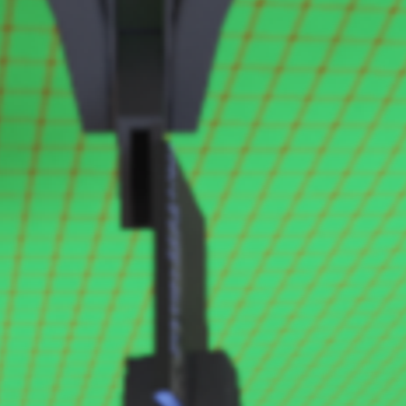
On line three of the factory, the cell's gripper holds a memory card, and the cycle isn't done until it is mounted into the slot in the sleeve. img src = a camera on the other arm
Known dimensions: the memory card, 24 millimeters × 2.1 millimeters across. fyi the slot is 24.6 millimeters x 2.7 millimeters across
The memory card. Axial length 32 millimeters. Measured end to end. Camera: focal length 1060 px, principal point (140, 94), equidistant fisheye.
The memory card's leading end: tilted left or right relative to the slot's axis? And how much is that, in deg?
Right, 1°
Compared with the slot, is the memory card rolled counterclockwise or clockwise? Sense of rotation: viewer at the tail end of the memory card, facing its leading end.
Counterclockwise
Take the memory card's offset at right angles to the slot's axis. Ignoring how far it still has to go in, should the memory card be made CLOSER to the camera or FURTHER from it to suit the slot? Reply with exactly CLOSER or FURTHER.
FURTHER
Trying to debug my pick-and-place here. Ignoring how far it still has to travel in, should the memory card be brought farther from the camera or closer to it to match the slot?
Farther
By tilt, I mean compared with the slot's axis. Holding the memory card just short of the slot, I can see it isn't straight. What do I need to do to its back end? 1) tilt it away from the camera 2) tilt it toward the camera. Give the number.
2
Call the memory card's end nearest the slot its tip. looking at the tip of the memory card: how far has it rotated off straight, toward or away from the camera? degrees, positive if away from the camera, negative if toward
-6°
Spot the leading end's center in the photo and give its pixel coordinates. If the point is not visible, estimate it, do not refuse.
(181, 182)
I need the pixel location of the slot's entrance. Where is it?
(139, 181)
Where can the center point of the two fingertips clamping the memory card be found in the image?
(183, 364)
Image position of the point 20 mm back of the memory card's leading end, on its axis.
(183, 326)
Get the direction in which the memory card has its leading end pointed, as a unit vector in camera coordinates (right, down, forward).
[0.01, -0.85, 0.52]
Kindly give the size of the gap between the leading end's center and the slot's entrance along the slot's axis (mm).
1.3 mm
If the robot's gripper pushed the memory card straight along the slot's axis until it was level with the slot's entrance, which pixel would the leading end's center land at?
(181, 174)
